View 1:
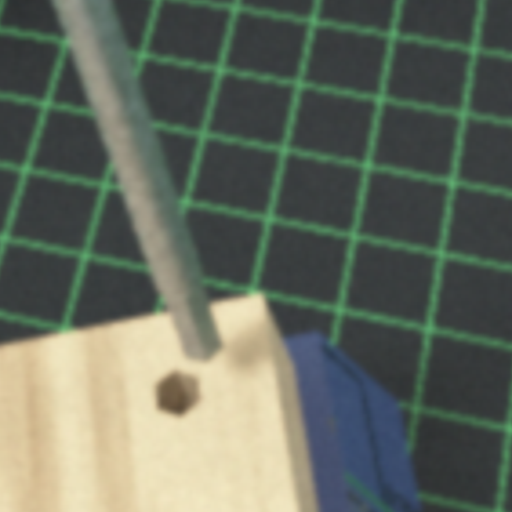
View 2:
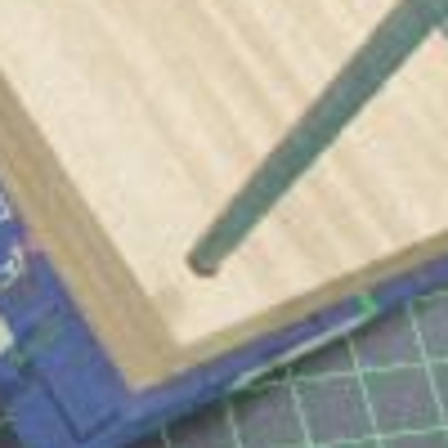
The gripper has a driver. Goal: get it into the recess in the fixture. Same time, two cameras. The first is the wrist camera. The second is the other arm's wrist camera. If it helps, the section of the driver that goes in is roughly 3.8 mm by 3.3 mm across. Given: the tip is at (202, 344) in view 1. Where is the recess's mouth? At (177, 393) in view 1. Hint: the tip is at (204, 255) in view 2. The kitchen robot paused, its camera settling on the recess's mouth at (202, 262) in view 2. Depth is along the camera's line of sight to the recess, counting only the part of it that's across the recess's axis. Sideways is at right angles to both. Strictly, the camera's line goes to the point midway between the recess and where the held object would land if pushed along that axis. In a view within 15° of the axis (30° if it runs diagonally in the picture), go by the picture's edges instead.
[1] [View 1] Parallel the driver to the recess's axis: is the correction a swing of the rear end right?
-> No
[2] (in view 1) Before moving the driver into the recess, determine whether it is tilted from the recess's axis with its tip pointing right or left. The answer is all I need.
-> Left
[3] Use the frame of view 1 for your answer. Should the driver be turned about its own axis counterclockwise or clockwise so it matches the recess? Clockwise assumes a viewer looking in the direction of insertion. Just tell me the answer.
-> Clockwise
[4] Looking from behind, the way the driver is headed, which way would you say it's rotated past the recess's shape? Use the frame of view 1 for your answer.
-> Counterclockwise.
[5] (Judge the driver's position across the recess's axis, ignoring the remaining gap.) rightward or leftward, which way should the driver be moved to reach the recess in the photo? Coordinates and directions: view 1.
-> leftward
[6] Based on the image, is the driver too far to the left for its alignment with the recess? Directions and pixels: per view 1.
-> No
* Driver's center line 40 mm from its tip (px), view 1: (99, 48)
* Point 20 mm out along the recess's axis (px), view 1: (111, 264)
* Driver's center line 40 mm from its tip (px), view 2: (410, 21)
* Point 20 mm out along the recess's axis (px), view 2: (299, 159)
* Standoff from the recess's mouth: 0.5 cm
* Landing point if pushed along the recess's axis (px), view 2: (182, 279)
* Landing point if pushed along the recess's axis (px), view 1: (217, 375)
